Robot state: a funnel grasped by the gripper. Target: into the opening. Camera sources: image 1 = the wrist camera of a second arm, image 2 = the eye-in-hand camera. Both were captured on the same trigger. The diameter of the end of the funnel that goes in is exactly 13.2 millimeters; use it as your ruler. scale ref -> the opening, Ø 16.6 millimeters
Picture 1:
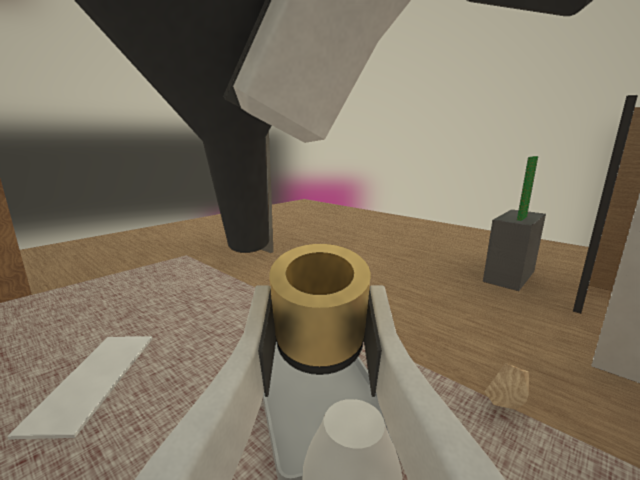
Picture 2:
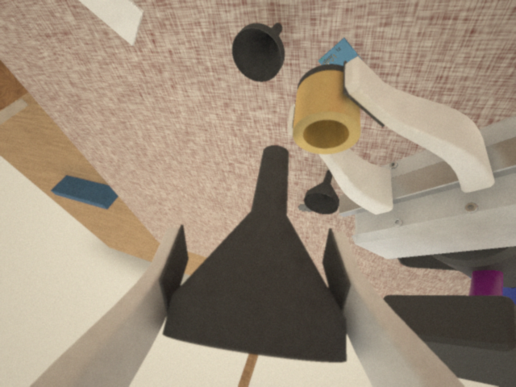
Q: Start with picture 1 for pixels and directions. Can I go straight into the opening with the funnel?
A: No. Shift the funnel 17.1 mm right and 10.6 mm towards the camera. Then slide it straight in.
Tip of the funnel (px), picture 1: (248, 241)
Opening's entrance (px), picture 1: (319, 271)
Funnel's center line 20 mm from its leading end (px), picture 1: (238, 167)
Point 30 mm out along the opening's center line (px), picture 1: (319, 150)
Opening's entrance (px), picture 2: (325, 135)
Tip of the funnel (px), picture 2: (275, 152)
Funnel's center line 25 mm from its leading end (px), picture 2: (269, 210)
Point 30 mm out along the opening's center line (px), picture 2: (322, 209)
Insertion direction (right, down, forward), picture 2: [0.14, -0.89, 0.43]
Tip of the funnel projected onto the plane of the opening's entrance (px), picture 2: (276, 145)
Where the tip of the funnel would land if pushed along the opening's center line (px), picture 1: (250, 252)
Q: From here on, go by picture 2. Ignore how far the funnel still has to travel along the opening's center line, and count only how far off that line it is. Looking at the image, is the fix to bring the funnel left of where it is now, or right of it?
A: The fix is to bring it right.
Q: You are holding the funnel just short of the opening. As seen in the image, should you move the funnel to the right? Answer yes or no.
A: Yes
